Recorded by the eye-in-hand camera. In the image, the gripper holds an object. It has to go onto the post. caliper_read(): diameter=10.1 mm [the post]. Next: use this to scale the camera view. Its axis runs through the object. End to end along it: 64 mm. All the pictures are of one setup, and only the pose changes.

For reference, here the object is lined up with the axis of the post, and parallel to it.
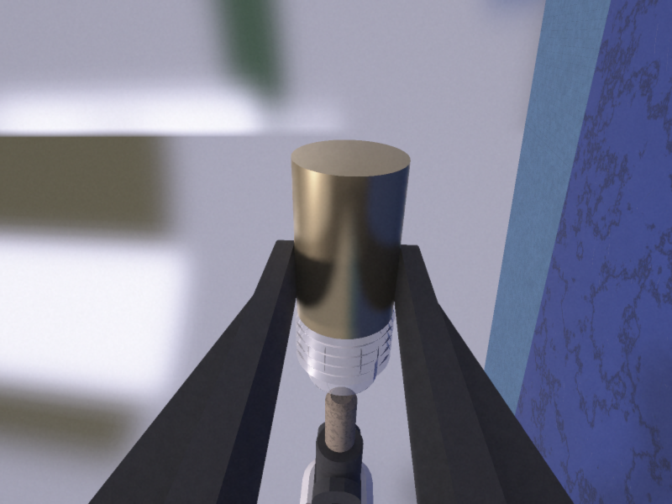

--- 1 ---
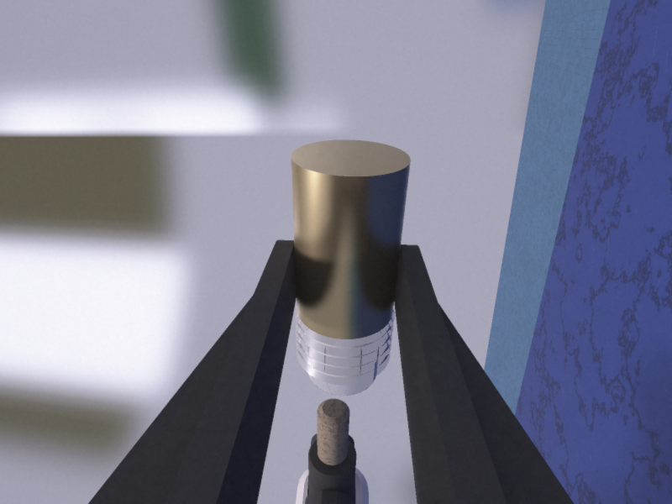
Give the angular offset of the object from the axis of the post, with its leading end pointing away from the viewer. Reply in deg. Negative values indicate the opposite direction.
0

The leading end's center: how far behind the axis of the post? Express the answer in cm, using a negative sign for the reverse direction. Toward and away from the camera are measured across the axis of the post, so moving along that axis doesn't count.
0.4
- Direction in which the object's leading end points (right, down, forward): [-0.02, 0.85, 0.53]
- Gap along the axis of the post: 1.3 cm
